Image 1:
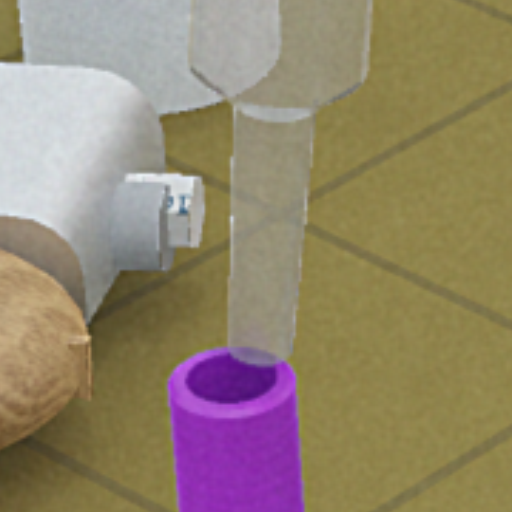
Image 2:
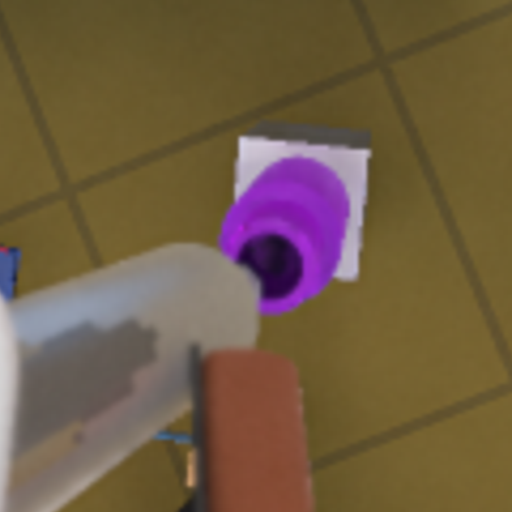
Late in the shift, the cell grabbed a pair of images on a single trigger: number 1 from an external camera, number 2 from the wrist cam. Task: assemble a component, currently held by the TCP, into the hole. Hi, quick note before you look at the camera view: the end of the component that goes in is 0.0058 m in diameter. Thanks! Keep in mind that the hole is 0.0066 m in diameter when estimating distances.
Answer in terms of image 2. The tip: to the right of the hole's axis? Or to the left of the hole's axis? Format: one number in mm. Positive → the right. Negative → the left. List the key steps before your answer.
Tip at [237, 289], hole at [269, 266]
Gap along the axis ≈ 0.4 mm
Pushed straight in, it lands at [237, 289]
Its miss has a component of 32.0 px to the left
Scale that way ≈ 10.3 px/mm
Offset = 32.0 / 10.3 = 3.1 mm
So: -3.1
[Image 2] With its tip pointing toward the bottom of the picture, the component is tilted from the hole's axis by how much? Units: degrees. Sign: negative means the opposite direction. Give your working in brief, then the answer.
Tip at [237, 289]
50 mm back along its center line: [110, 357]
If it were straight, that would be at [184, 381]
The difference has a component of 22.2 px toward the top of the picture
At about 14.02 px/mm, that's 22.2 / 14.02 = 1.6 mm
Its rear end leans asin(1.6 / 50) = 2° that way, so its tip points toward the bottom of the picture
So: 2
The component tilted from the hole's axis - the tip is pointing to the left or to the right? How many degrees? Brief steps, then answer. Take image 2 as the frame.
Tip at [237, 289]
50 mm back along its center line: [110, 357]
If it were straight, that would be at [184, 381]
The difference has a component of 74.2 px to the left
At about 13.76 px/mm, that's 74.2 / 13.76 = 5.4 mm
Its rear end leans asin(5.4 / 50) = 6° that way, so its tip points to the right
So: right, 6 degrees
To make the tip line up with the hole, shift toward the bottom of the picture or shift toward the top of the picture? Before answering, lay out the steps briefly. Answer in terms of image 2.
Tip at [237, 289], hole at [269, 266]
Gap along the axis ≈ 0.4 mm
Pushed straight in, it lands at [237, 289]
Its miss has a component of 22.5 px toward the bottom of the picture
Scale that way ≈ 10.42 px/mm
Offset = 22.5 / 10.42 = 2.2 mm
So: up
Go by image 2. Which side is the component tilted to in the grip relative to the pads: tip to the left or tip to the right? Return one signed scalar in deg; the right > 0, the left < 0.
12
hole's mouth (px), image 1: [231, 378]
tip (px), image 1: [260, 348]
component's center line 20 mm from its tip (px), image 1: [275, 105]
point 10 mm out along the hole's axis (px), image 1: [222, 259]
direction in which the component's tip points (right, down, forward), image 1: [-0.11, 0.82, 0.57]
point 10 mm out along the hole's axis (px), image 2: [262, 280]
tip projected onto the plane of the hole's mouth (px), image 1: [260, 352]
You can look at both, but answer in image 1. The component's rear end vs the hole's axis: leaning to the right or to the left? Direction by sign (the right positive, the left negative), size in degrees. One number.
6
